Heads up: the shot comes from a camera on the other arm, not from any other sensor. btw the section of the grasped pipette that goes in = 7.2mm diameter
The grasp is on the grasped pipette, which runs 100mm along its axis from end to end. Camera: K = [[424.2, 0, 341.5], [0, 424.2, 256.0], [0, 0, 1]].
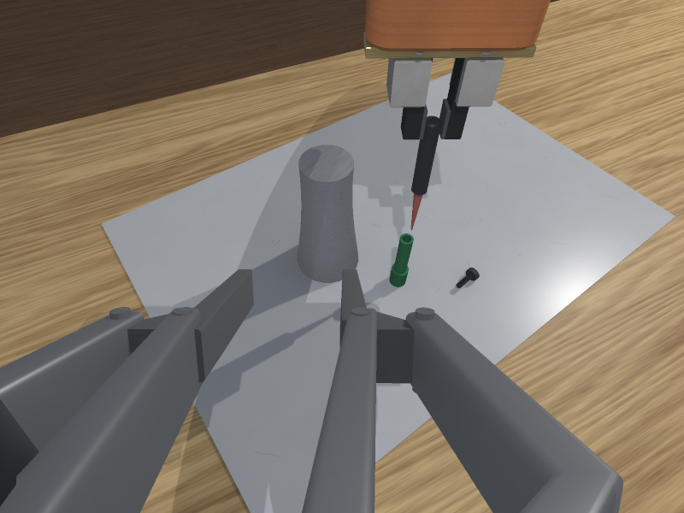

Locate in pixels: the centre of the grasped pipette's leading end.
(411,229)
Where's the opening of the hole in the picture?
(406,238)
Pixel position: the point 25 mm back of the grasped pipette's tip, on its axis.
(415,207)
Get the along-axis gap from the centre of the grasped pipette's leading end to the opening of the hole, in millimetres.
5
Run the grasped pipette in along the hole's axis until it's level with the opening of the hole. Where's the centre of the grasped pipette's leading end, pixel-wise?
(410,233)
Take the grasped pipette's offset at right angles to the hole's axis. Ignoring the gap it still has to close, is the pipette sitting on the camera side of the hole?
No
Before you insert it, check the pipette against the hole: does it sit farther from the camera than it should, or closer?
Farther
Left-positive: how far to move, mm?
2 mm
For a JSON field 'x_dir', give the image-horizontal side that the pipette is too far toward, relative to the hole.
right
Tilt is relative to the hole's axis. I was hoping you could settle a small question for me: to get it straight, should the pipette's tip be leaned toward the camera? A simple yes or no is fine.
No
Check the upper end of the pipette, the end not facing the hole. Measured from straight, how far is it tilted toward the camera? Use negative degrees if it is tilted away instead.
-2°
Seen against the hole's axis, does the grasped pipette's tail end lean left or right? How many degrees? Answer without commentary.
1 degree left
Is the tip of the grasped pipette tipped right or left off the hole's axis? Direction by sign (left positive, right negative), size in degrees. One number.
-1
